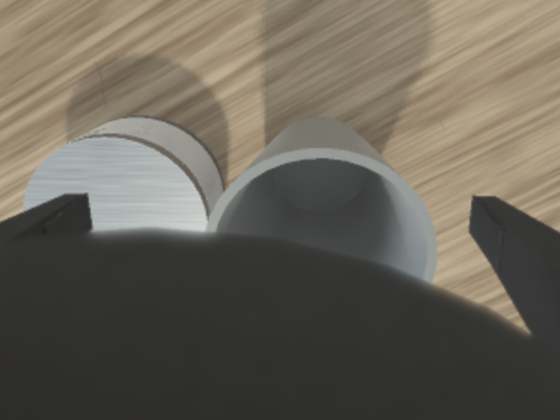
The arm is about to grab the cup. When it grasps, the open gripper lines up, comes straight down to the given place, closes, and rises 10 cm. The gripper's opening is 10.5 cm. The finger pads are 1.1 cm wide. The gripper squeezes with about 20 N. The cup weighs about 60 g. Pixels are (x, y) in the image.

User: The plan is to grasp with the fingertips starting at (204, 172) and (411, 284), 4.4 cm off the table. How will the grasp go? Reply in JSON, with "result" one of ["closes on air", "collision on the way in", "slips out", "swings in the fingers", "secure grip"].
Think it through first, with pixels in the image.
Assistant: Way in: clear.
The fingers overlap it by 3.4 cm from their tips.
Width at the pads: 7.7 cm
Once gripped, the pads press on it about 10° from head-on.
Weight: about 60 g
Center of mass: (319, 199), 1.1 cm horizontally from the middle of where it's gripped
The pads can hold that.
Answer: {"result": "secure grip"}
